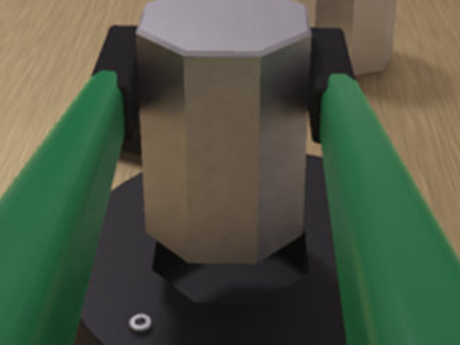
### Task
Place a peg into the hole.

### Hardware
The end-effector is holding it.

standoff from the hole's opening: 9 mm
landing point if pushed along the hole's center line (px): (225,255)
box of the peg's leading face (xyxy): [150, 175, 298, 264]
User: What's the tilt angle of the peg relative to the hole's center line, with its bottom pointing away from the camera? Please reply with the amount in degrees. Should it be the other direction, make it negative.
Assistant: 0
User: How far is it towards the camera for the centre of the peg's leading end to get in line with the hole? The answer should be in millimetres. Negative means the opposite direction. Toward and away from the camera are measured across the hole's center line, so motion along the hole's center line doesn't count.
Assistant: -2
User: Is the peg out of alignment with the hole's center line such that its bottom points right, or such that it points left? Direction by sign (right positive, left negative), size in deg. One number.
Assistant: 0
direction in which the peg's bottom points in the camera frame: [-0.01, 0.91, 0.42]
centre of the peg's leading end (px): (225,216)
